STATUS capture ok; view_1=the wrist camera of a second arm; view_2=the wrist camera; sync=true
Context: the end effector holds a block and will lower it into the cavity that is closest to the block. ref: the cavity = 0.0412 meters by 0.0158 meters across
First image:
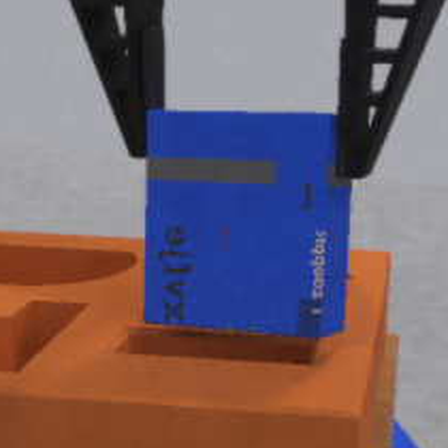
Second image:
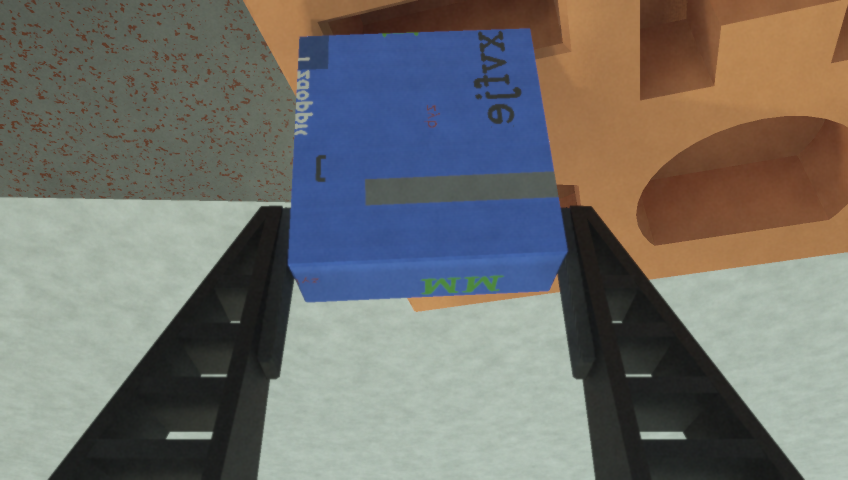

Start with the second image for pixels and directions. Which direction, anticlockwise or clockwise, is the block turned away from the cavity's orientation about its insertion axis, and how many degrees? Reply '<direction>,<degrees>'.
clockwise,15
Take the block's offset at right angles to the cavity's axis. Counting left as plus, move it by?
-5.9 mm
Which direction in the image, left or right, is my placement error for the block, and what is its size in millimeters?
Left, 5.9 mm
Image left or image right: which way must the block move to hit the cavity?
Image right
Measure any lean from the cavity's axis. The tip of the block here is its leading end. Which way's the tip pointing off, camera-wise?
Toward the camera.
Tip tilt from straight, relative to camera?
10° toward the camera.
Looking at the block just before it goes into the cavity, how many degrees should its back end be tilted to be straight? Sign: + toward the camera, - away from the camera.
+10°
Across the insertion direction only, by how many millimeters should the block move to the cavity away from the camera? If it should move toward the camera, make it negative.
-2.0 mm
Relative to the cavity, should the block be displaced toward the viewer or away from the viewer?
Toward the viewer
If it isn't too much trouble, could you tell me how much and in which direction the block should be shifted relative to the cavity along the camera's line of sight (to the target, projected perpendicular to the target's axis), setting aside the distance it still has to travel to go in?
2.0 mm toward the camera
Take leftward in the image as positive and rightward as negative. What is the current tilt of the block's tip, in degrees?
3°
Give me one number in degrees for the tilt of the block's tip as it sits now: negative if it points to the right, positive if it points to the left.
+3°
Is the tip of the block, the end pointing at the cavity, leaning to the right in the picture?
No
